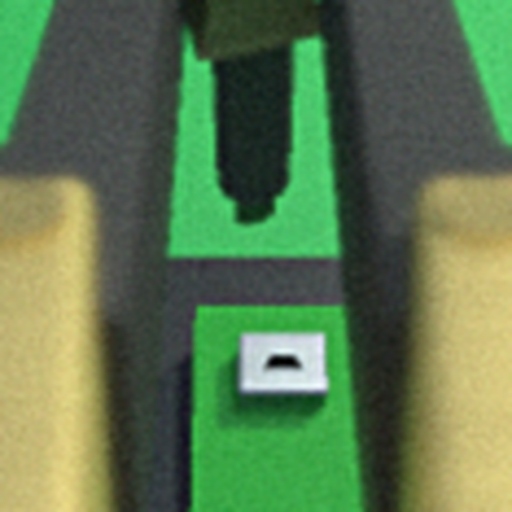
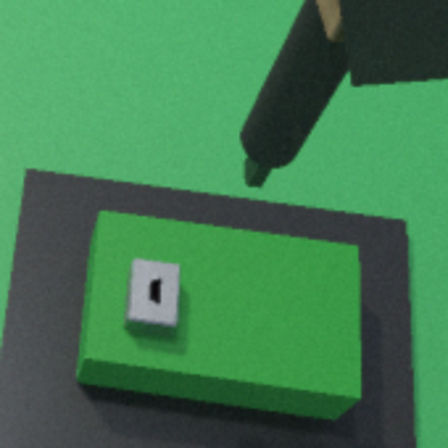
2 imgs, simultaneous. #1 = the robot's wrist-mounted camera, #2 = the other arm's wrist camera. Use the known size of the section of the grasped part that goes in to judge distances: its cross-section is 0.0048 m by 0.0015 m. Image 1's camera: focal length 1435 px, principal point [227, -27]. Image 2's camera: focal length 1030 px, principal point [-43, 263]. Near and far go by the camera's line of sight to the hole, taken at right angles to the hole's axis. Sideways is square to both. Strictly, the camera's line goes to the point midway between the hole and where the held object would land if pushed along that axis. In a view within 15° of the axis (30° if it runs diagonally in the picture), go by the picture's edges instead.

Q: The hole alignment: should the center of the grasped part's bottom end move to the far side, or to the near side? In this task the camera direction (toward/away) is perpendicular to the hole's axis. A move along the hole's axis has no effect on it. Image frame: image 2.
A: far side

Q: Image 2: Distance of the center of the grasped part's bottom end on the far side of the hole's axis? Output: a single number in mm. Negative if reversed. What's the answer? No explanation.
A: -2.5

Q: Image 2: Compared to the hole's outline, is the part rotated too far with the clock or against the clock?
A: against

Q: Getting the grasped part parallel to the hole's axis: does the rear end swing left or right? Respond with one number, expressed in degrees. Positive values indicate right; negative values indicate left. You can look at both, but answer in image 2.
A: 0
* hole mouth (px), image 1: [283, 362]
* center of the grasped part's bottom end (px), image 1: [253, 222]
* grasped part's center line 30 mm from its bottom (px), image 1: [253, 72]
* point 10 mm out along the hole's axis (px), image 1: [284, 332]
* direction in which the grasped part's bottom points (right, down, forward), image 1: [0.02, 0.62, 0.79]
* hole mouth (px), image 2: [155, 290]
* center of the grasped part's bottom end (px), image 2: [247, 181]
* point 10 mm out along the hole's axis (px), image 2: [166, 267]
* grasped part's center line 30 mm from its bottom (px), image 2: [321, 46]
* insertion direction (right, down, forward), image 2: [-0.01, 0.42, 0.91]
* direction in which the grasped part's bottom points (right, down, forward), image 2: [-0.01, 0.42, 0.91]
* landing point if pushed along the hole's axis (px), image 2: [174, 314]
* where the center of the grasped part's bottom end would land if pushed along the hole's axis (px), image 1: [254, 388]

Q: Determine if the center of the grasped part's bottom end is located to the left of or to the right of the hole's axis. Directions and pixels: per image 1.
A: left

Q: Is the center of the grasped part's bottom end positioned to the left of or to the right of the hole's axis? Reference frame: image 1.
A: left
